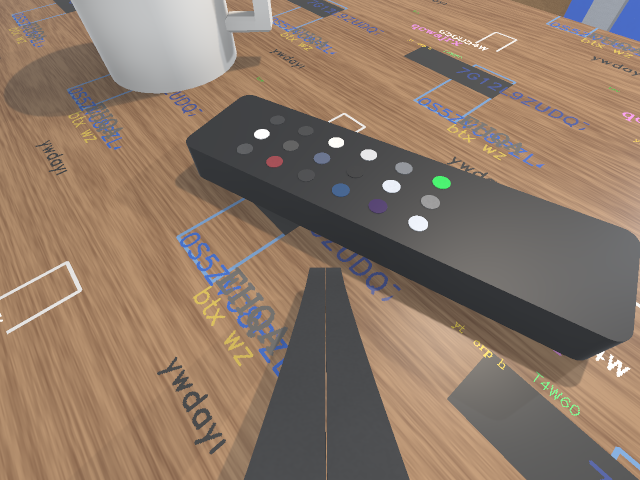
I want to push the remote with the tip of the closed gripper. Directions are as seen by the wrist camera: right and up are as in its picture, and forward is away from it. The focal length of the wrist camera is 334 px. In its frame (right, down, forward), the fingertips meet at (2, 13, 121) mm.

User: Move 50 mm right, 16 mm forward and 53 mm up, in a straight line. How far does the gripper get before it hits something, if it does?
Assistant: About 16 mm

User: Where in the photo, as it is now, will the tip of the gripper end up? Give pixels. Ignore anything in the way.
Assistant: (446, 143)

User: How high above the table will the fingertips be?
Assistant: 24 mm
